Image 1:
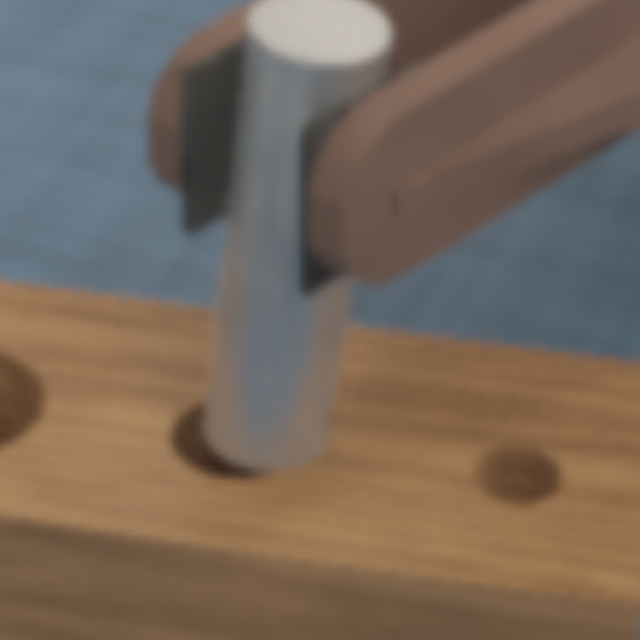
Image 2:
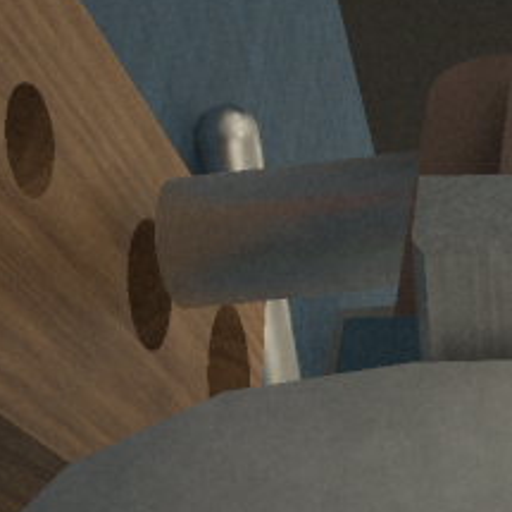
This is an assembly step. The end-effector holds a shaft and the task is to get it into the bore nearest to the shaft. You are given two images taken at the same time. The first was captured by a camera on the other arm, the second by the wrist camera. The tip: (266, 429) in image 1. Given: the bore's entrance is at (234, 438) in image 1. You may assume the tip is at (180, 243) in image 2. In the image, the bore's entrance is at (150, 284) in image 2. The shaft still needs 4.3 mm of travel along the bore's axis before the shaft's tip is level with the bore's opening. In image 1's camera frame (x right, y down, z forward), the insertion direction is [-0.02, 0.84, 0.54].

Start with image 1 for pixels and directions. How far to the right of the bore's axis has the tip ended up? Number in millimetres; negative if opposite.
4
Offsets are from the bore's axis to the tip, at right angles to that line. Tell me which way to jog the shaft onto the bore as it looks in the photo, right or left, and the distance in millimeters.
Left, 4 millimeters
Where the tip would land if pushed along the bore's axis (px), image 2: (141, 245)
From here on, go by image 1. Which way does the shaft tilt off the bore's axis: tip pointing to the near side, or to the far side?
Far side
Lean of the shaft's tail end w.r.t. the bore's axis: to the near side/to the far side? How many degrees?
Near side, 2 degrees
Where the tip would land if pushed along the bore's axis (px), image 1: (264, 458)
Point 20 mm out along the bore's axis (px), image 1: (239, 299)
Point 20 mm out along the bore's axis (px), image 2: (327, 273)
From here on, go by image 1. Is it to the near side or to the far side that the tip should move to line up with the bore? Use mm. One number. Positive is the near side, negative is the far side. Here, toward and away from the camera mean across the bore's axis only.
-3
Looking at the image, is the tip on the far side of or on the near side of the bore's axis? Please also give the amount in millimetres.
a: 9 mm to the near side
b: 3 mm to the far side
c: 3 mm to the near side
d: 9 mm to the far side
c
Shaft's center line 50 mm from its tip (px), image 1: (315, 58)
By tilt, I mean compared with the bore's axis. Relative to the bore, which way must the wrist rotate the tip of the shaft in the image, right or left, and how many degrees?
Right, 4 degrees
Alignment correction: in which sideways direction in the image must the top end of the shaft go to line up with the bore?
Left
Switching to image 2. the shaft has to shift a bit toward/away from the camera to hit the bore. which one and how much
away, 3 mm
